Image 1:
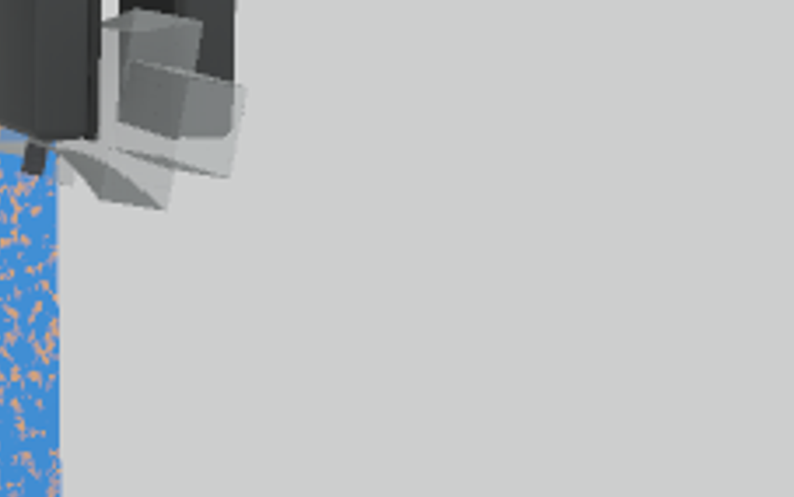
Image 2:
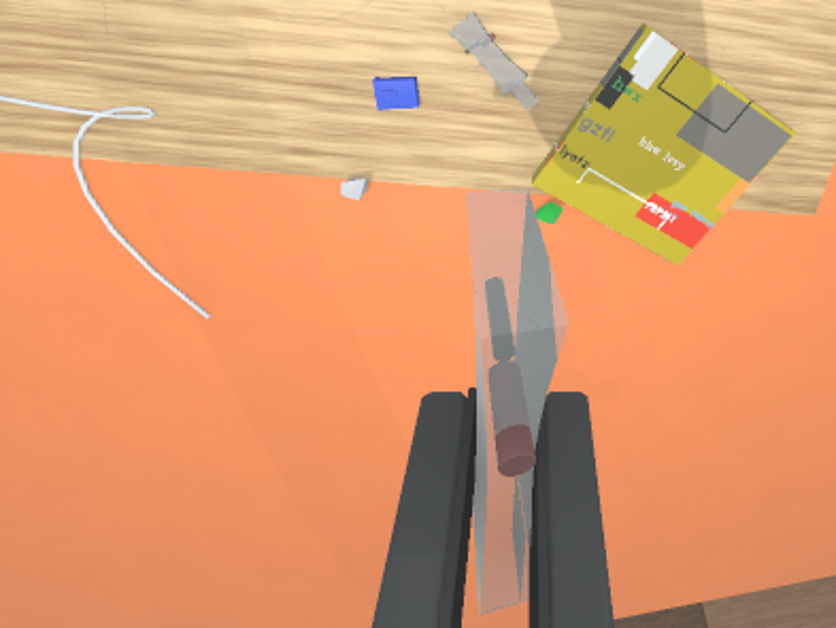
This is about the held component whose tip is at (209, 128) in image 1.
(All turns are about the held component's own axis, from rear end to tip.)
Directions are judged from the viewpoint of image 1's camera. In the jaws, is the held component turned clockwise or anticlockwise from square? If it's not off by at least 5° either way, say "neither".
clockwise

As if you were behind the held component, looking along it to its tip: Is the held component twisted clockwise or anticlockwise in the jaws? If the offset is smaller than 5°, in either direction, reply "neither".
anticlockwise

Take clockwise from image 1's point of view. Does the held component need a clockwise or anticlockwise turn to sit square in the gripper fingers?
anticlockwise
